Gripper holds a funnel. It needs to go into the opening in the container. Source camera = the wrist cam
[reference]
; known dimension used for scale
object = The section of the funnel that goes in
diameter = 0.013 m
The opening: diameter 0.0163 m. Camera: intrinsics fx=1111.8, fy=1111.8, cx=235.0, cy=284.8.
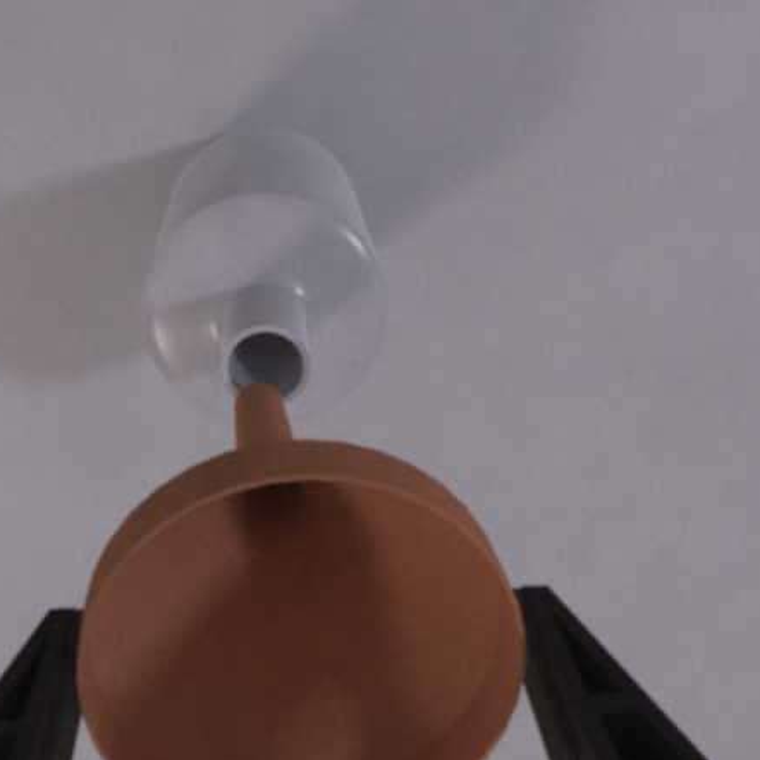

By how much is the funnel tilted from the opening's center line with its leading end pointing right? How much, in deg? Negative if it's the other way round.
-4
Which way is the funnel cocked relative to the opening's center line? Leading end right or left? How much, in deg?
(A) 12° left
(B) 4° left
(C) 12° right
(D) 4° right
B
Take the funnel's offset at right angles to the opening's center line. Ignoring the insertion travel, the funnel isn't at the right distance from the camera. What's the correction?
Bring it closer to the camera.
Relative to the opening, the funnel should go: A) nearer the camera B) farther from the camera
A
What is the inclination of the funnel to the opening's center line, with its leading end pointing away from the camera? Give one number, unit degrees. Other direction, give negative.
-1
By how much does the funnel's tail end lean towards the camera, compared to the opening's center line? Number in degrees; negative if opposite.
-1
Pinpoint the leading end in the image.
x=258, y=405
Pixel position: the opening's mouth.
x=265, y=367
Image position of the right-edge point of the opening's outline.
x=303, y=367
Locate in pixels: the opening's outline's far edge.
x=266, y=402
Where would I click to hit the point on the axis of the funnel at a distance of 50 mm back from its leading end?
x=279, y=531
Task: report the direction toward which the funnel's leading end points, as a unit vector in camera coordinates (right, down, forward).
[-0.05, -0.32, 0.94]
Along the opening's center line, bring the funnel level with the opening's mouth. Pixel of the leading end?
x=258, y=396
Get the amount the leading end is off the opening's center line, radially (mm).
7 mm
